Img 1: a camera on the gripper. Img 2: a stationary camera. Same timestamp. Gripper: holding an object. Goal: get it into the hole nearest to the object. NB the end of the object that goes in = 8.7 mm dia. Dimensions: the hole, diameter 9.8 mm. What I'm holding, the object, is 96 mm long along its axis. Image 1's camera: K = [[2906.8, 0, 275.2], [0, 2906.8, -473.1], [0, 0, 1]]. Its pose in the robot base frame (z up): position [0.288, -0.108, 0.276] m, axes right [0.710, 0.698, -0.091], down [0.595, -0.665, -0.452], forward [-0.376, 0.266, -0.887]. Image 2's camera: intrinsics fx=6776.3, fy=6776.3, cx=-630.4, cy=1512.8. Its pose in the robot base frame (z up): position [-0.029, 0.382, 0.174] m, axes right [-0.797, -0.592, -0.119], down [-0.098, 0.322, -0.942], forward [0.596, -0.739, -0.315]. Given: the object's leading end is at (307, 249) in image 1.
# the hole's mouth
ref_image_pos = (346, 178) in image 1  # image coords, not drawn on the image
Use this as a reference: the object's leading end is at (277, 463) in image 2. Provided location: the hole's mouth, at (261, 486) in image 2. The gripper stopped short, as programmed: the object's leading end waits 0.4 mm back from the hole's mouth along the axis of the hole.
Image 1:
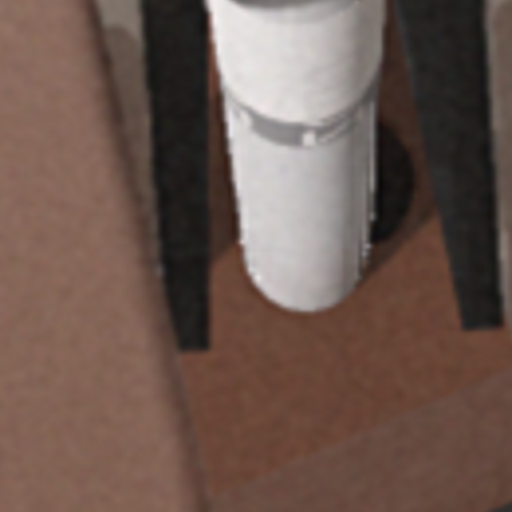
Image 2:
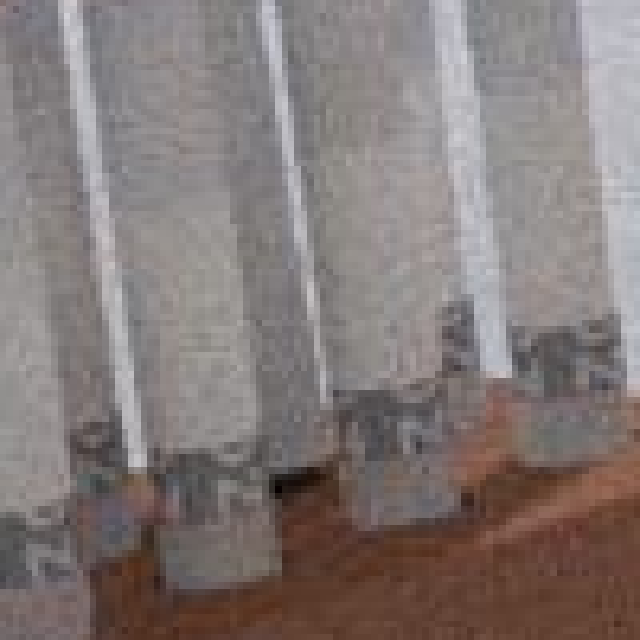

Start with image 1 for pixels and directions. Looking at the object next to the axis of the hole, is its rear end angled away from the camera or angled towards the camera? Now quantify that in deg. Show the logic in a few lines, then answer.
Tip at (307, 249)
50 mm back along its center line: (299, 55)
If it were straight, that would be at (297, 9)
The difference has a component of 45.9 px towards the camera
At about 17.67 px/mm, that's 45.9 / 17.67 = 2.6 mm
Its rear end leans asin(2.6 / 50) = 3° that way, so its tip points away from the camera
Answer: towards, 3°
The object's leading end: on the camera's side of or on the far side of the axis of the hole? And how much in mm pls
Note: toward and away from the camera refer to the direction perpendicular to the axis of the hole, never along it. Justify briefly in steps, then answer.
Image 1: tip at (307, 249), hole at (346, 178)
Image 2: tip at (277, 463), hole at (261, 486)
Let g be the gap along the axis, d the offset away from image 1's camera, and s the offset to the right in image 1
s ≈ -2.8 mm
In image 1 it looks -4.9 mm out along the axis: 0.28 g + 0.96 d + 0.02 s = -4.9
In image 2 it looks 1.6 mm out along the axis: 0.97 g - 0.22 d - 0.06 s = 1.6
Solving: g = 0.3 mm, d = -5.1 mm
Answer: camera's side, 5.1 mm
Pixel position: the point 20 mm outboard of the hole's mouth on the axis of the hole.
(346, 90)
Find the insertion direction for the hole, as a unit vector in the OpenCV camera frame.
[0.02, 0.48, 0.88]
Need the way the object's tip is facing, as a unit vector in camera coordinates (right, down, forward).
[0.02, 0.43, 0.90]
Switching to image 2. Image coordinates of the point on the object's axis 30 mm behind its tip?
(218, 87)
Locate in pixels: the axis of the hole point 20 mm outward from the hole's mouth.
(225, 237)
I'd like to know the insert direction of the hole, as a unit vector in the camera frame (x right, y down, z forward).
[0.19, 0.92, 0.35]
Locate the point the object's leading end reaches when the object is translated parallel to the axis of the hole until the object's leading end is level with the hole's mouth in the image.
(277, 467)
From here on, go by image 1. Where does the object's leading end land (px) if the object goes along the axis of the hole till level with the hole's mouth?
(307, 251)
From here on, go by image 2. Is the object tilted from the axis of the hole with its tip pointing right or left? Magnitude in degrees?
right, 1°
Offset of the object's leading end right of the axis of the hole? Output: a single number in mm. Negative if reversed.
1.5
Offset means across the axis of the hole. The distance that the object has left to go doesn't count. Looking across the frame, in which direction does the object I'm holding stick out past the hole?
To the right.
